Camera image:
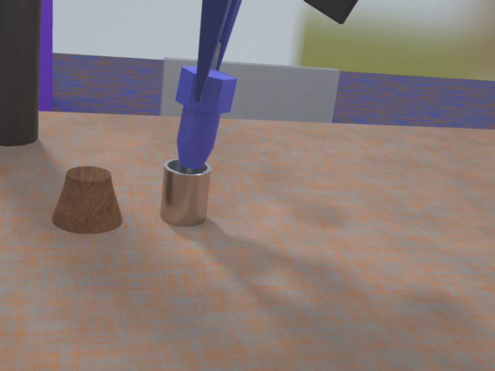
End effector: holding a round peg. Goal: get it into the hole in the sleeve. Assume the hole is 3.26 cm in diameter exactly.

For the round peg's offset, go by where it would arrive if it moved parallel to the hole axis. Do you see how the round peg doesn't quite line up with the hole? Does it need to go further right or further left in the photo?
It needs to go further left.
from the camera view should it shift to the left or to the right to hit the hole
to the left
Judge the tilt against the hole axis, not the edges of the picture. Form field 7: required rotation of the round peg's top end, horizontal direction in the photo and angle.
Left, 6.3°
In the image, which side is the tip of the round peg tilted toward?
Left
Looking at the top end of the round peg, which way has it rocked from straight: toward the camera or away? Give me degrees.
Away from the camera, 2.5°
